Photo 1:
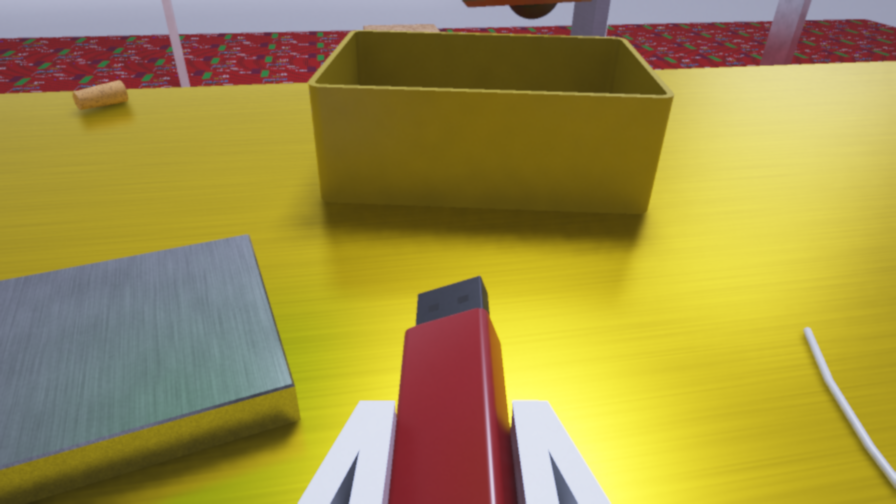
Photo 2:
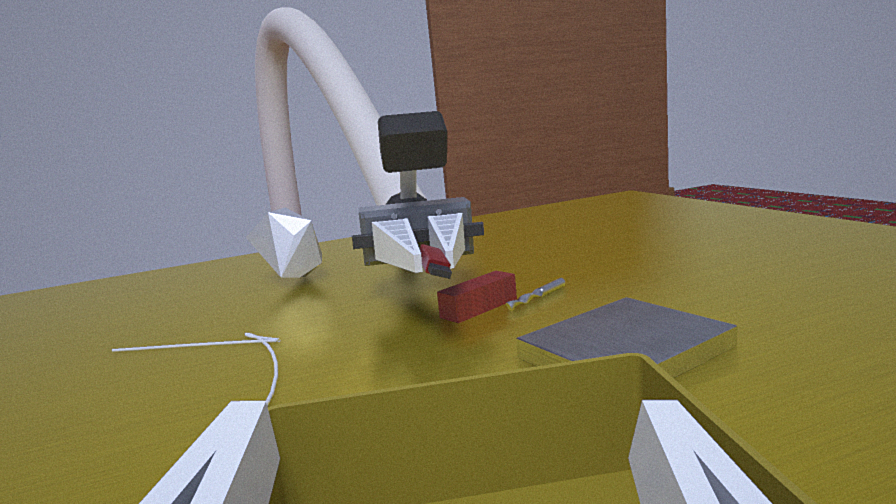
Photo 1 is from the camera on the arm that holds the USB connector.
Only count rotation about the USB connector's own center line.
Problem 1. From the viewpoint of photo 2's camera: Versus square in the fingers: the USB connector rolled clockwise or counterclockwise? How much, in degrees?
19.8° clockwise
